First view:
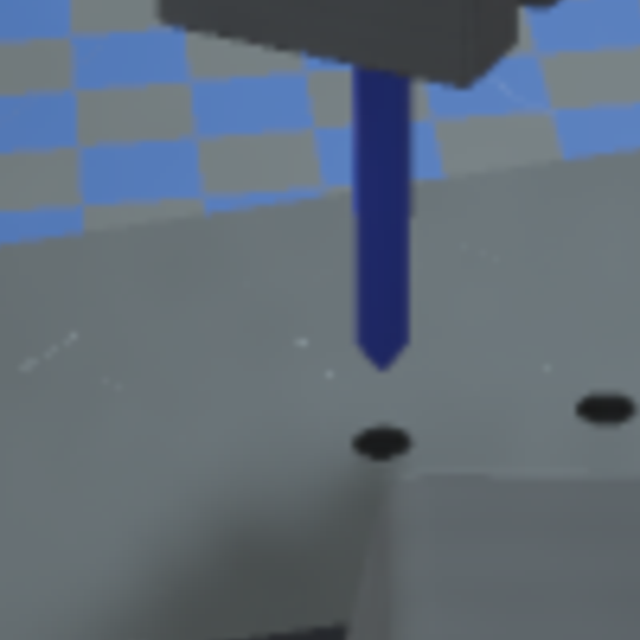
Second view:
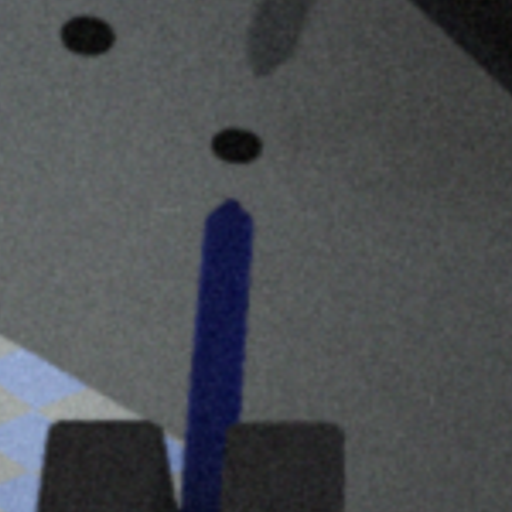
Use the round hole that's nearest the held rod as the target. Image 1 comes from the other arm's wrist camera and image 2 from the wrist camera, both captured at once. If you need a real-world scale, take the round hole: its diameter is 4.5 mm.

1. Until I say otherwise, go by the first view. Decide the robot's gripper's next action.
It's lined up and straight, so guide it straight in.
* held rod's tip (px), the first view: (382, 367)
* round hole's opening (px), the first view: (382, 443)
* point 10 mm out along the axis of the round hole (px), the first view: (382, 326)
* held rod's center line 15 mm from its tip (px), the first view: (382, 186)
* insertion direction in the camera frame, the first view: [0.10, 0.75, 0.66]
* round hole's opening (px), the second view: (236, 146)
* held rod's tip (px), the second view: (231, 202)
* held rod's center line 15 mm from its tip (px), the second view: (219, 346)
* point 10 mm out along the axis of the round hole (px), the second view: (228, 233)
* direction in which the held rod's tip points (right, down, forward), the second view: [0.02, -0.90, 0.44]
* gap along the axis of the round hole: 6.5 mm
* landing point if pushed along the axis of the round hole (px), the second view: (236, 146)
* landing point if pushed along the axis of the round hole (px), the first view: (382, 443)
